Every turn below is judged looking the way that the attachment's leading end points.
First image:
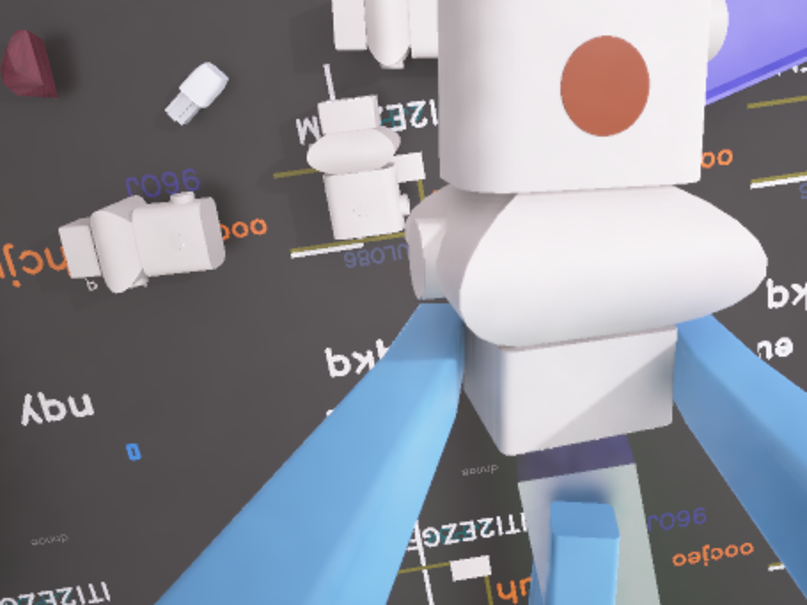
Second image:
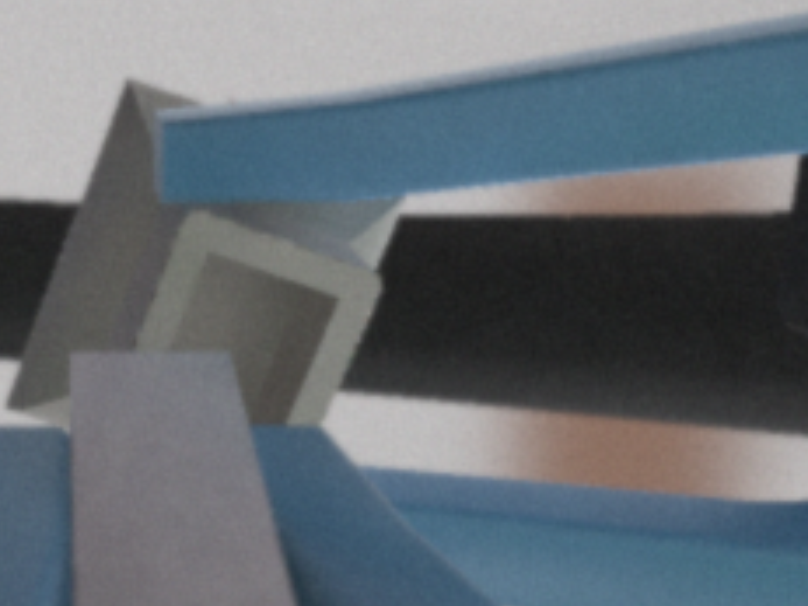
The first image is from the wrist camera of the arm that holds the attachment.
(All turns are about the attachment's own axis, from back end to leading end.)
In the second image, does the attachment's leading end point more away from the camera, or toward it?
toward

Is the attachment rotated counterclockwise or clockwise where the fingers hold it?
counterclockwise

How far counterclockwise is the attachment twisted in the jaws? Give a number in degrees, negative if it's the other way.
20
